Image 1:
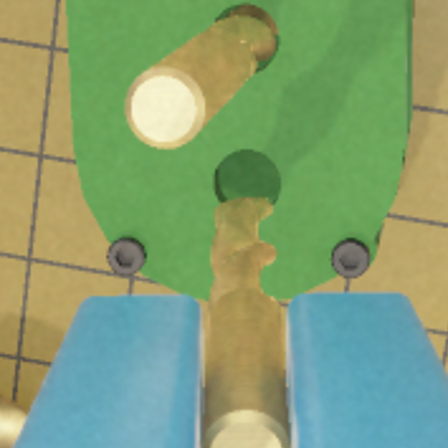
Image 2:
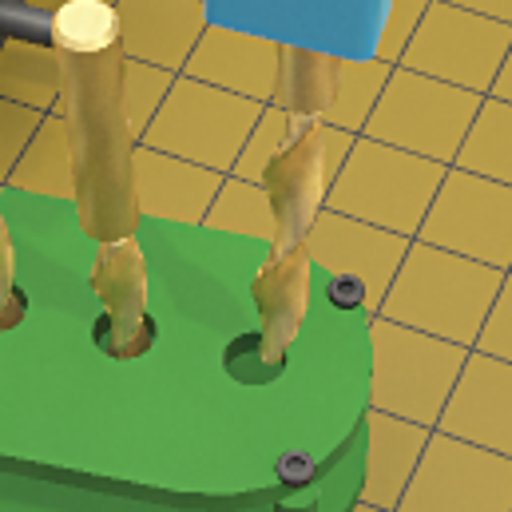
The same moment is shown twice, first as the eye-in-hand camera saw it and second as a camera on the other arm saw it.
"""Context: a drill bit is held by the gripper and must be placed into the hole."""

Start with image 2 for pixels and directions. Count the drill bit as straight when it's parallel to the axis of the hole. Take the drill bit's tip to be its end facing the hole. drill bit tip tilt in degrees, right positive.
-6
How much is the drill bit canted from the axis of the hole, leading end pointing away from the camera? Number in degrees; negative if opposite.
-6
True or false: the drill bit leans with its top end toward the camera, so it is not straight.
False
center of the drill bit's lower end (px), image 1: [243, 210]
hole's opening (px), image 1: [247, 183]
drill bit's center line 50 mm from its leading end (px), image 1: [245, 387]
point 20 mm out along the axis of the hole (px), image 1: [219, 224]
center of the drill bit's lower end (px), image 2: [273, 344]
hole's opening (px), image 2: [254, 358]
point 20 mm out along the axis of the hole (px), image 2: [250, 243]
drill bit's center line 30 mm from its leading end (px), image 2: [299, 132]
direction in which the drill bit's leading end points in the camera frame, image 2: [-0.11, 0.52, 0.84]
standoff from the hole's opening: 3.4 mm
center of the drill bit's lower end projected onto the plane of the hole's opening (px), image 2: [274, 362]
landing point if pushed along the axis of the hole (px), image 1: [247, 204]
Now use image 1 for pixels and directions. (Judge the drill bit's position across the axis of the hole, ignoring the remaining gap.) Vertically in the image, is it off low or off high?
Low
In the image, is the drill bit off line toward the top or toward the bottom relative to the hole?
Toward the bottom
